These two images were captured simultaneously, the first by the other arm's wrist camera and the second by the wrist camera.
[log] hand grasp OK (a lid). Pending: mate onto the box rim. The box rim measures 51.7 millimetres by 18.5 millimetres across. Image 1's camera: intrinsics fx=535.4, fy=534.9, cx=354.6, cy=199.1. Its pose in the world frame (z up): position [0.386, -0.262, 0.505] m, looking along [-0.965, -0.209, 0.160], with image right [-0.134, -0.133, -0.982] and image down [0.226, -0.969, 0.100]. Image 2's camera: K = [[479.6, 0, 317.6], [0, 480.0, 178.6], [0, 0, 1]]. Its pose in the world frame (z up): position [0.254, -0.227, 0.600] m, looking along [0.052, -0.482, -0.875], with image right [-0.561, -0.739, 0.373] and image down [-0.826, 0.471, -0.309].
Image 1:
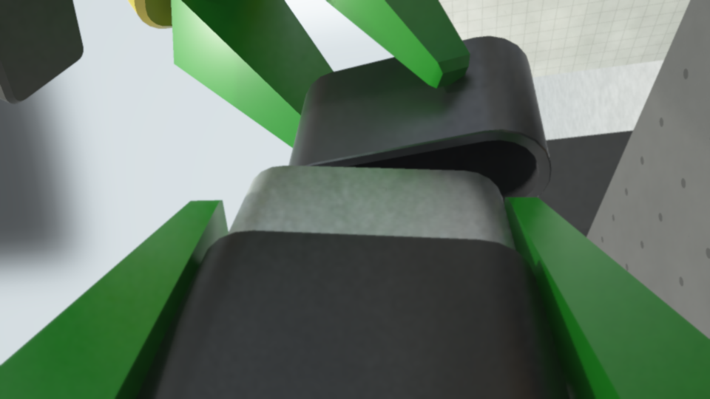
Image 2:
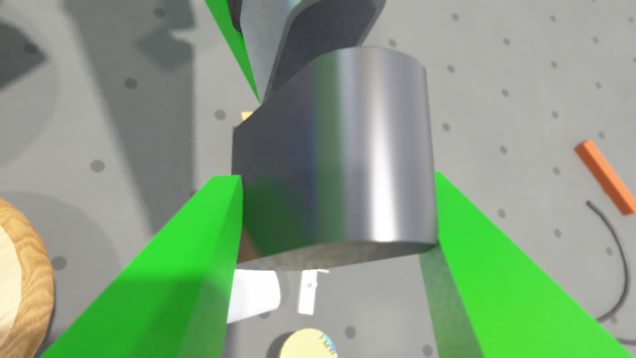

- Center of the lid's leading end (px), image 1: (410, 189)
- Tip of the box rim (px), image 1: (373, 207)
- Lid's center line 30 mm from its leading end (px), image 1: (412, 102)
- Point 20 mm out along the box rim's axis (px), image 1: (378, 158)
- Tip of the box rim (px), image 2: (314, 63)
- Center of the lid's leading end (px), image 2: (316, 110)
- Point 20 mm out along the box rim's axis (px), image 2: (339, 151)
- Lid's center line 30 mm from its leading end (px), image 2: (319, 245)
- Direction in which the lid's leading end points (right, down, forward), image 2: [-0.02, -0.96, 0.27]
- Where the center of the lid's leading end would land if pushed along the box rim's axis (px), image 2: (308, 79)
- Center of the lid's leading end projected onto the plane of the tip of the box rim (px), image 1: (409, 209)
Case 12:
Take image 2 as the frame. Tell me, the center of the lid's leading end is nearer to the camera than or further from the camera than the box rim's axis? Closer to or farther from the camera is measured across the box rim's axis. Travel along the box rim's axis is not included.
Further
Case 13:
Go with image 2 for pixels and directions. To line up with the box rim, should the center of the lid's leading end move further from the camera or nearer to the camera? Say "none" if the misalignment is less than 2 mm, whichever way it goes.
Nearer
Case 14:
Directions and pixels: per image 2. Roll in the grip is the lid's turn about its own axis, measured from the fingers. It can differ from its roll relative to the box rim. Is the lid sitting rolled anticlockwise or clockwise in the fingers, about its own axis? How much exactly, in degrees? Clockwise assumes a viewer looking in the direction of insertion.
Clockwise, 32°
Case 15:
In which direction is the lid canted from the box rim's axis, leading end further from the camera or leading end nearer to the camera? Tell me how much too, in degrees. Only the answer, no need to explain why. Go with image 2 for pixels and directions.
Further, 4°
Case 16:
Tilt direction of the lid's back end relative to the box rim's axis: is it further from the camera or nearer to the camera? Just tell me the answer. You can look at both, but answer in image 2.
Nearer
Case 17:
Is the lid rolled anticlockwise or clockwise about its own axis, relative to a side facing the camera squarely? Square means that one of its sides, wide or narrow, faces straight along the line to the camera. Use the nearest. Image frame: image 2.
Clockwise
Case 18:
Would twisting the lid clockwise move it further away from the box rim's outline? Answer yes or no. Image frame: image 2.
Yes
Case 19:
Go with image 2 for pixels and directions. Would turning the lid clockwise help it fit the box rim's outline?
No.
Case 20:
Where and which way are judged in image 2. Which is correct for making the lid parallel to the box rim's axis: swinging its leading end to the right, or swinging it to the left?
Left
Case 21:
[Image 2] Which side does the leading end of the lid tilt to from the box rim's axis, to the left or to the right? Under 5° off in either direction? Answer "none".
Right
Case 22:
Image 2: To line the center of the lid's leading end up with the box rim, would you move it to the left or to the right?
Right
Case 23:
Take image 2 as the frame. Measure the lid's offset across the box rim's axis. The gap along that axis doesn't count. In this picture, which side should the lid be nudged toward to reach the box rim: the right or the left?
It should be nudged toward the right.
